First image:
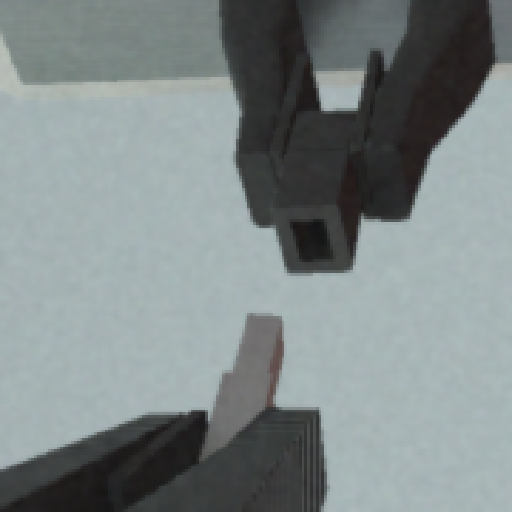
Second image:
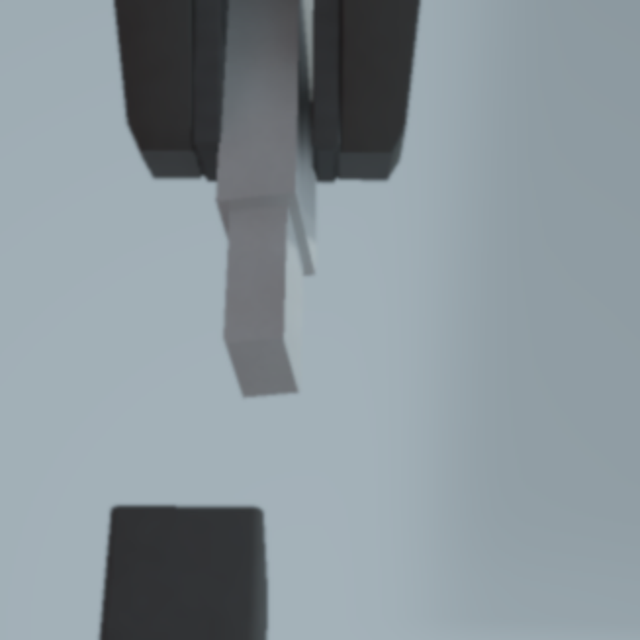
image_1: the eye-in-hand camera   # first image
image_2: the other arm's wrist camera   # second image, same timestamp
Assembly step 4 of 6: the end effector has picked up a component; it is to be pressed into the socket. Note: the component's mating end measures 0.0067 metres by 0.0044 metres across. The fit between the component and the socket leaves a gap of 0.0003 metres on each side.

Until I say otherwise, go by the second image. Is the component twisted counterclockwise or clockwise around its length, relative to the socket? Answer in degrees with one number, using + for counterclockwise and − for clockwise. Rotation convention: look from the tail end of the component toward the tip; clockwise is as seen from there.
-9
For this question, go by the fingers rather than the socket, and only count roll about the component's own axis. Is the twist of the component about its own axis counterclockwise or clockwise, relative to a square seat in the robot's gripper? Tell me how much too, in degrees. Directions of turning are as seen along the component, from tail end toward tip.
Clockwise, 9 degrees
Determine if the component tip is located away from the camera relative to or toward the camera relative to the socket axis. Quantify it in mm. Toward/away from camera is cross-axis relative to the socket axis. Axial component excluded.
Away, 1.6 mm
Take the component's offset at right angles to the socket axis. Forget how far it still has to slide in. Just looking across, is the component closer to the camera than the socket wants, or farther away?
farther away
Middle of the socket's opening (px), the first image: (312, 240)
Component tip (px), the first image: (266, 332)
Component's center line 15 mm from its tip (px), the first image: (247, 412)
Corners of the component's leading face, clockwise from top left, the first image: (248, 312), (282, 314), (285, 351), (251, 349)
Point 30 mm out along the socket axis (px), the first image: (278, 388)
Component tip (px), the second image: (262, 368)
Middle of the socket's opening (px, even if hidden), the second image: (193, 555)
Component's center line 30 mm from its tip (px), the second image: (272, 76)
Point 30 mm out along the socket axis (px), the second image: (212, 215)
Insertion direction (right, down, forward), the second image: [-0.01, 0.88, -0.48]
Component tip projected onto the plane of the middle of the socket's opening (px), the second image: (255, 571)
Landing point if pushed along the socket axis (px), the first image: (286, 252)
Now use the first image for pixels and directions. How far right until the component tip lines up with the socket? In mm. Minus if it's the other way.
3.1
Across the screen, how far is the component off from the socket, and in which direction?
3.1 mm to the left
